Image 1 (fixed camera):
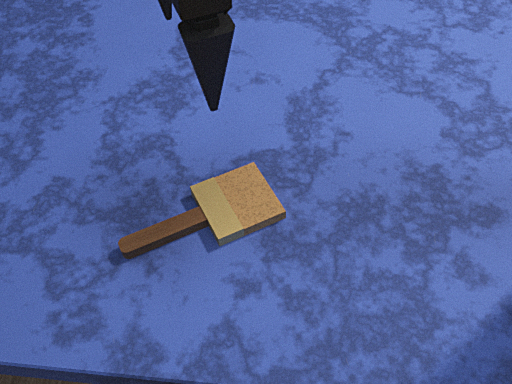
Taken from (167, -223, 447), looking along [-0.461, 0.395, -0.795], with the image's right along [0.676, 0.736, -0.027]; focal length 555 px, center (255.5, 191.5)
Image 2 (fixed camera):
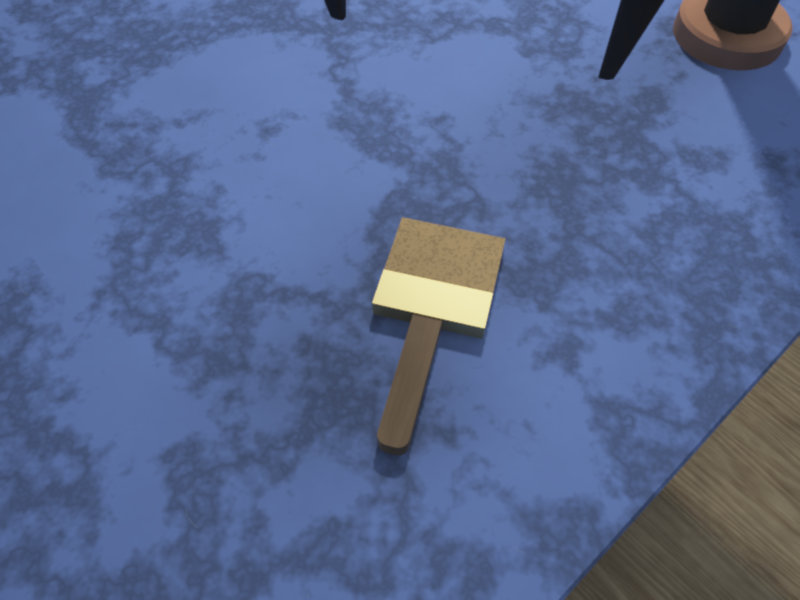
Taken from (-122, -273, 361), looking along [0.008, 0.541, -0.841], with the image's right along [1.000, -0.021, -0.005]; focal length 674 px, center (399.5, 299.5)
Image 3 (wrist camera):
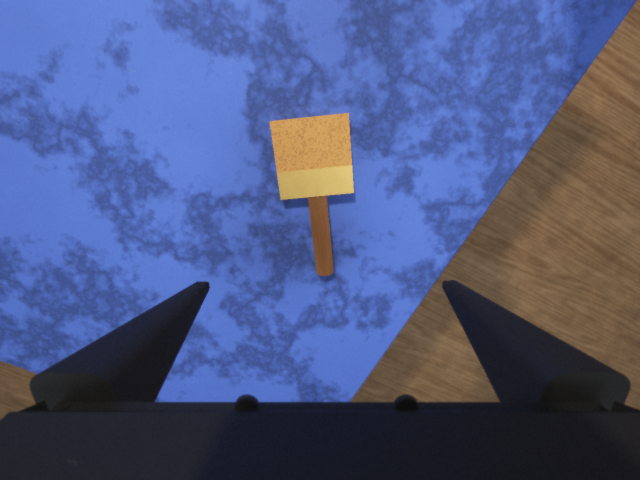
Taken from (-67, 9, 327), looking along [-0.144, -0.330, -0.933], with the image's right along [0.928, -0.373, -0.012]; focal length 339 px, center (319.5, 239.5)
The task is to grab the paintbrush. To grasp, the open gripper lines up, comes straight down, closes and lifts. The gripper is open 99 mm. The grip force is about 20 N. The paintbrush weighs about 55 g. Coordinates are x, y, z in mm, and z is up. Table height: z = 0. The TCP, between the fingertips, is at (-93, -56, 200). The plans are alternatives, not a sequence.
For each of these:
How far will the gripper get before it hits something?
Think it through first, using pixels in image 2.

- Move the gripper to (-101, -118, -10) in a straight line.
Path of the gripper's tip: (467, 45) to (433, 420)
Height above the table: 200 mm to -10 mm
After 209 mm, a finger hits the table at (525, 436).
Answer: About 209 mm

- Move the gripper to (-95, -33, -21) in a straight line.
Path of the gripper's tip: (467, 45) to (435, 306)
Height above the table: 200 mm to -21 mm
After 202 mm, a finger hits the table at (518, 315).
Answer: About 202 mm

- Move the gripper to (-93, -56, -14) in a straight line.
Path of the gripper's tip: (467, 45) to (440, 331)
Height above the table: 200 mm to -14 mm
After 201 mm, a finger hits the table at (525, 344).
Answer: About 201 mm
